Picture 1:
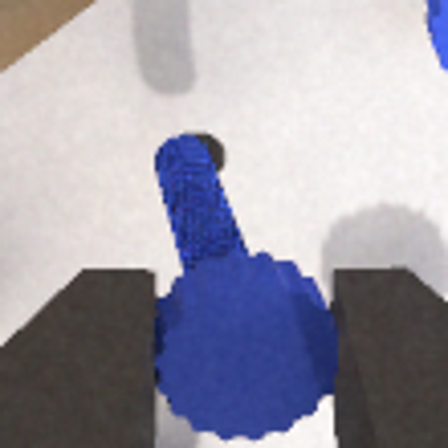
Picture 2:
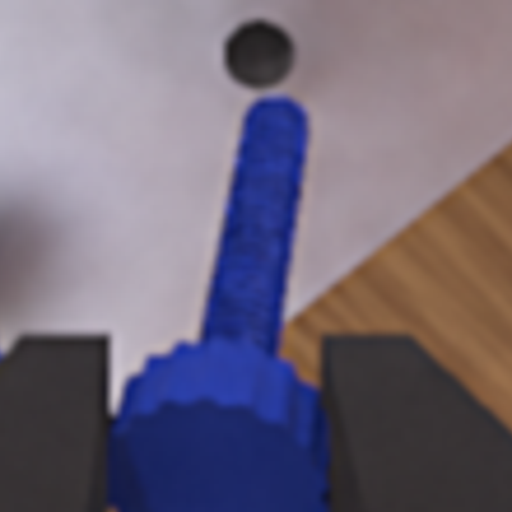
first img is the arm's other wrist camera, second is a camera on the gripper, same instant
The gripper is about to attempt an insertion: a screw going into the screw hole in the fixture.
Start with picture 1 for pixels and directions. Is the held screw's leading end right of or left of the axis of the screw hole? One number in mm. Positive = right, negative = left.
-1

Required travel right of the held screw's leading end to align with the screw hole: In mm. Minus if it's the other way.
1

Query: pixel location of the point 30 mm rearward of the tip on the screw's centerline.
(239, 331)

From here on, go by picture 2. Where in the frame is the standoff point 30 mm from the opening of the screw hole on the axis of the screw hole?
(283, 230)

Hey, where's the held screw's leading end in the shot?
(277, 122)

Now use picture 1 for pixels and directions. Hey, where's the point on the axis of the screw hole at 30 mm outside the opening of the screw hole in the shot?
(189, 387)

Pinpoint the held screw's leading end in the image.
(181, 160)

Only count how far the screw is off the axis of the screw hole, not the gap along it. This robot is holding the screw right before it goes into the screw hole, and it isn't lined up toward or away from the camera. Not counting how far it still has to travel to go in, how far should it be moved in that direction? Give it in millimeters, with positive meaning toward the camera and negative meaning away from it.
-3 mm

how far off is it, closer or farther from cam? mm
closer, 3 mm

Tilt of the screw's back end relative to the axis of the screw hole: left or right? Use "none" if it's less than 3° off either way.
right

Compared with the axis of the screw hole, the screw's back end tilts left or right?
right

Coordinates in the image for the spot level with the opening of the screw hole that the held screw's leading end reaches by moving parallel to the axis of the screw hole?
(183, 127)

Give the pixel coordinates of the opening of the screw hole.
(195, 156)

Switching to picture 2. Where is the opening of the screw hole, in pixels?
(259, 55)

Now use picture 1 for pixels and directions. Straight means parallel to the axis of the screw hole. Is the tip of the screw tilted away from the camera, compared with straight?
Yes

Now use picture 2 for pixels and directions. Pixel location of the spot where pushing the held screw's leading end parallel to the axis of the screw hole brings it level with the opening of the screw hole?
(273, 96)

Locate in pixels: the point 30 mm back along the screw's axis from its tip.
(223, 429)

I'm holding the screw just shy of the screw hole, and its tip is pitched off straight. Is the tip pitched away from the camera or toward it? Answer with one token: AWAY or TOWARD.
TOWARD

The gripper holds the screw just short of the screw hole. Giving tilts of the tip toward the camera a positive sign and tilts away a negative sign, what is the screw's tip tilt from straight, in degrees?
+10.6°
